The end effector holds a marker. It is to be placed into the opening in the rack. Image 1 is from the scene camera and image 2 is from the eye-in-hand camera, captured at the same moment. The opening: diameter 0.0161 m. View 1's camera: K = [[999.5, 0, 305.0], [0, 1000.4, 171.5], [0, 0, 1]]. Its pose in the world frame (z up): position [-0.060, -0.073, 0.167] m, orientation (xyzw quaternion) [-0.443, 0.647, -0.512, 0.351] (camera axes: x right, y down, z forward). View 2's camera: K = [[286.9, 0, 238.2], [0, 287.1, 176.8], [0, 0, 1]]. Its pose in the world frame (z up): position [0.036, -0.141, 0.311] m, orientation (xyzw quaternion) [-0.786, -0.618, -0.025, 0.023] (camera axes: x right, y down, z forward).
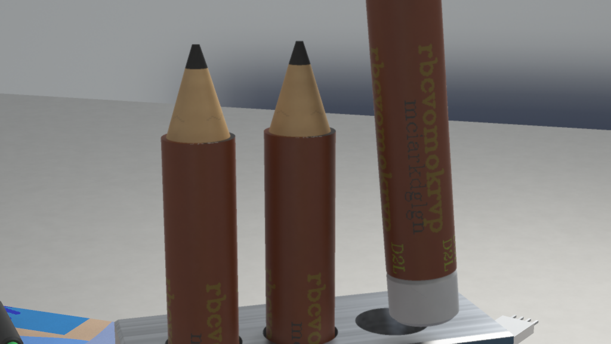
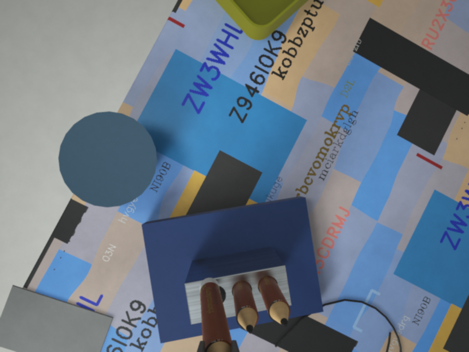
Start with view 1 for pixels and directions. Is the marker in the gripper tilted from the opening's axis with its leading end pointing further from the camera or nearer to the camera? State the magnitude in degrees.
Further, 1 deg

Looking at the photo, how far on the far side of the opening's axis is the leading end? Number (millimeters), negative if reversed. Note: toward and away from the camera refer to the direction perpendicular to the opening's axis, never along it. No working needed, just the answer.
-7.4

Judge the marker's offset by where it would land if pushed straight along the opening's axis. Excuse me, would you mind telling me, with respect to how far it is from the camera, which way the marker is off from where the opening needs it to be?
Too near the camera

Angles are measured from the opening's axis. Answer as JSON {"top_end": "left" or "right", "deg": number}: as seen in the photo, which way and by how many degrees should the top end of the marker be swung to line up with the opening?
{"top_end": "right", "deg": 5}

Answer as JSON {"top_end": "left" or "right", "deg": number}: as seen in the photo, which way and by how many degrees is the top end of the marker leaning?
{"top_end": "left", "deg": 5}

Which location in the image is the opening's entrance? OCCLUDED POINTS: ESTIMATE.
(391, 321)

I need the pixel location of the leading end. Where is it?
(424, 314)

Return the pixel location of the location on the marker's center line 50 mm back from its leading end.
(408, 78)

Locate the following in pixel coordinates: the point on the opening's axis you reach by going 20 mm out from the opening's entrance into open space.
(393, 233)

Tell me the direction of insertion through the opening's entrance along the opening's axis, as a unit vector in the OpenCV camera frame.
[0.00, 0.97, 0.23]

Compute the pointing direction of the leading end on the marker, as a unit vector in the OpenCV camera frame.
[0.09, 0.97, 0.23]

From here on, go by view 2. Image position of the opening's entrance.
(215, 295)

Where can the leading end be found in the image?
(209, 286)

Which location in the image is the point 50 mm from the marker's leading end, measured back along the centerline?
(213, 318)

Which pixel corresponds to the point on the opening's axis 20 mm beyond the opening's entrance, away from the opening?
(215, 306)

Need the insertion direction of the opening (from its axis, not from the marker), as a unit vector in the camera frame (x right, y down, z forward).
[-0.07, 0.01, 1.00]

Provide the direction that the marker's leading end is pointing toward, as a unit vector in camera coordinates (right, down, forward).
[-0.16, 0.00, 0.99]

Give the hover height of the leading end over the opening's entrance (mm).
4.6 mm

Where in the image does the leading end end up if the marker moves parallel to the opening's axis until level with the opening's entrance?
(209, 284)

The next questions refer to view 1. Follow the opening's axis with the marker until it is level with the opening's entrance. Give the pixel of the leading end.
(423, 335)

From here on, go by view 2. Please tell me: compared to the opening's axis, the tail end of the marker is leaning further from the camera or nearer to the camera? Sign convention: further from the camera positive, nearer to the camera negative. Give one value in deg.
0
